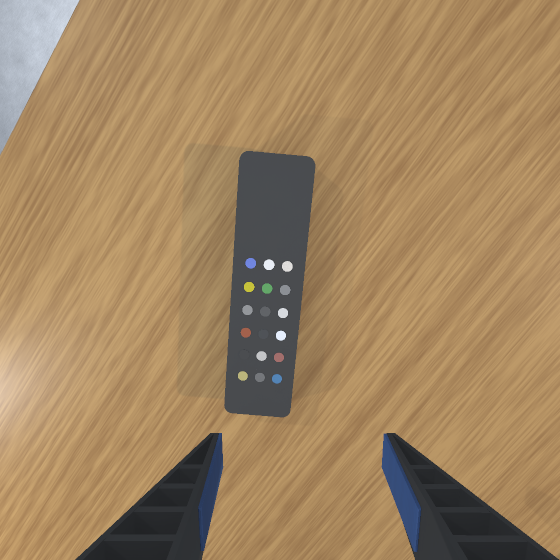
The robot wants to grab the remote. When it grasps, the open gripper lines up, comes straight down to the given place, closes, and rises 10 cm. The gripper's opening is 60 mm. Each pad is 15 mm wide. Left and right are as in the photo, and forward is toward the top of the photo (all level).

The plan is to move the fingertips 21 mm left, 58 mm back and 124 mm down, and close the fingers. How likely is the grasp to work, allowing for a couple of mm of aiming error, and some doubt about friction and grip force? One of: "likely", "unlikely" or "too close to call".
too close to call

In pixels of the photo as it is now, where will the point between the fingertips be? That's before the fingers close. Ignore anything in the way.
(264, 408)

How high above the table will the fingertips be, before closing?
6 mm

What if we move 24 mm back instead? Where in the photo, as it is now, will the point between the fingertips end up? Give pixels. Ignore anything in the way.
(301, 504)

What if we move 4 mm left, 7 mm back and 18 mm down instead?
(290, 434)

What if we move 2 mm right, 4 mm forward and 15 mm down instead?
(306, 416)

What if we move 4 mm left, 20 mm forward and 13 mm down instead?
(291, 385)

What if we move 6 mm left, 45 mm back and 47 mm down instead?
(285, 466)

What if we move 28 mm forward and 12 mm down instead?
(301, 367)

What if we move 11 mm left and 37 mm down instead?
(274, 398)

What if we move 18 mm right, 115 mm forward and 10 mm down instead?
(359, 129)
